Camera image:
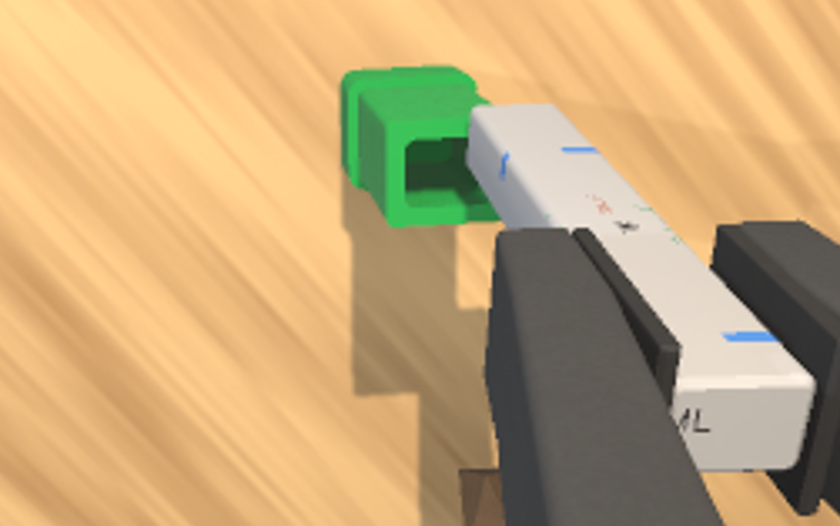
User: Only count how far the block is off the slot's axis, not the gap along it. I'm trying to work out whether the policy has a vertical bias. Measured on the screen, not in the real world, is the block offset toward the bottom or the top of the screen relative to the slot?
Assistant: Top
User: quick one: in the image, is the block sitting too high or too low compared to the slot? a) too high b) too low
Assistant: a
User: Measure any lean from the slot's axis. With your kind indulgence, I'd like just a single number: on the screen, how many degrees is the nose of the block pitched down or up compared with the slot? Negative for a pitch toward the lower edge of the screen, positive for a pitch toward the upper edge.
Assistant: +8°
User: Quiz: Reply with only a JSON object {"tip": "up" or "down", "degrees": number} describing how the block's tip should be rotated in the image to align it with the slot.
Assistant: {"tip": "down", "degrees": 8}
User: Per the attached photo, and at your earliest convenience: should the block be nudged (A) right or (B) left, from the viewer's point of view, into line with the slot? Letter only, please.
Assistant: B
